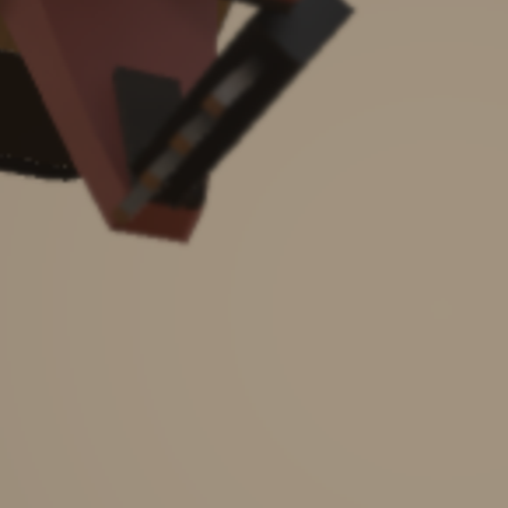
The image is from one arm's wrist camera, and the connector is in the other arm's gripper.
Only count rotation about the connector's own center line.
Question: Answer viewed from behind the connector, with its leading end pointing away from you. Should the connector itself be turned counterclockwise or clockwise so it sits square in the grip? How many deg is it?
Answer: Clockwise, 14°
